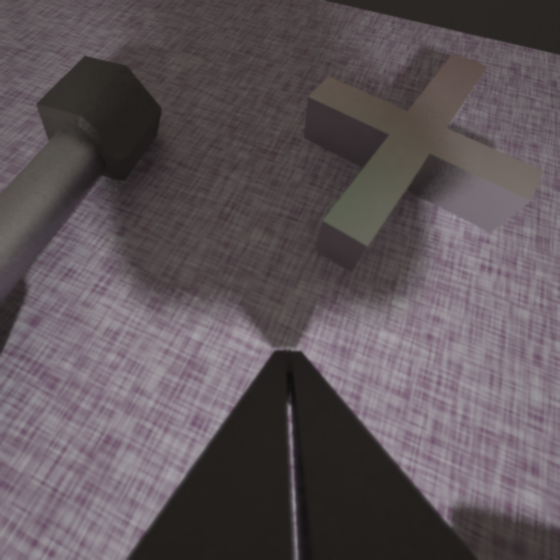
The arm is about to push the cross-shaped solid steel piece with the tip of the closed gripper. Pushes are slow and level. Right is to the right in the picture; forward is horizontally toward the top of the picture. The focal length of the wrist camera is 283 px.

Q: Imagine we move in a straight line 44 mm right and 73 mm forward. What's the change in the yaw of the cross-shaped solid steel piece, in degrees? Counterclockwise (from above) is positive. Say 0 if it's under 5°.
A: 0

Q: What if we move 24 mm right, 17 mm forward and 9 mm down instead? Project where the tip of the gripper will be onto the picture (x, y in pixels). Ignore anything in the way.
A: (337, 329)

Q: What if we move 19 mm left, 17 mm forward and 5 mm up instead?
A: (240, 319)

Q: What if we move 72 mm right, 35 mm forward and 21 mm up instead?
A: (476, 263)
